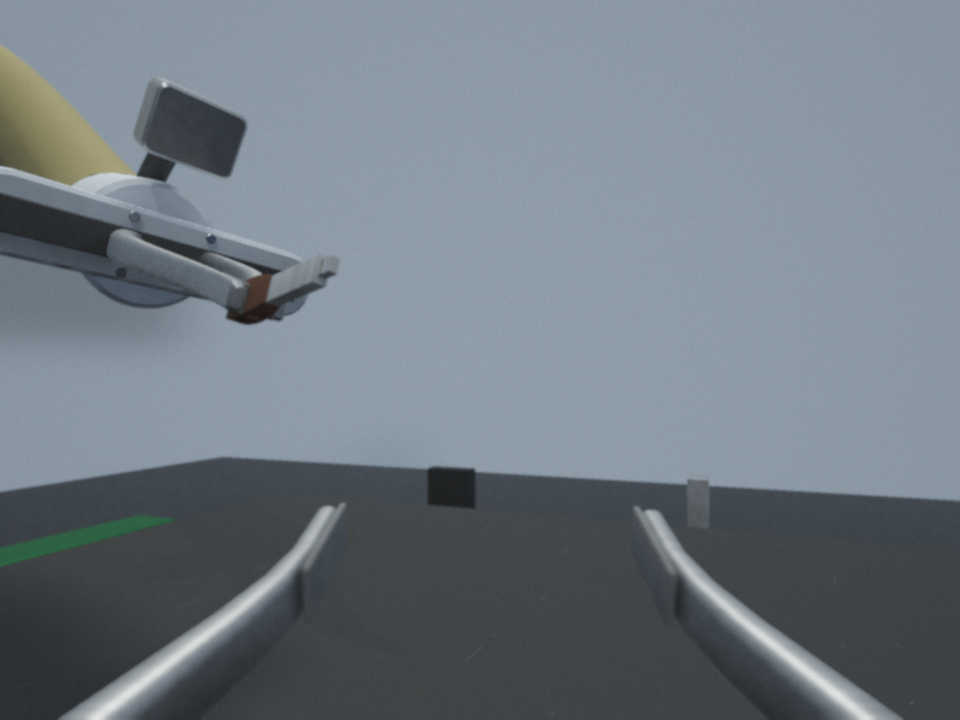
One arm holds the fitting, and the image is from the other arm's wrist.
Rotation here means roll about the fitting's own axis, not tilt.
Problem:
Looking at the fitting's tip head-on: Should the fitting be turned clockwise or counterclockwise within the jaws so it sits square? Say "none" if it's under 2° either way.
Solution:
counterclockwise

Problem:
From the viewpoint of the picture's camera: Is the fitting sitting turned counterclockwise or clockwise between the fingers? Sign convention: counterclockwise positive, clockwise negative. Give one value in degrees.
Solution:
-7.7

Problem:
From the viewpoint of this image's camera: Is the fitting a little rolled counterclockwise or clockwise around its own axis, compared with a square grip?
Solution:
clockwise
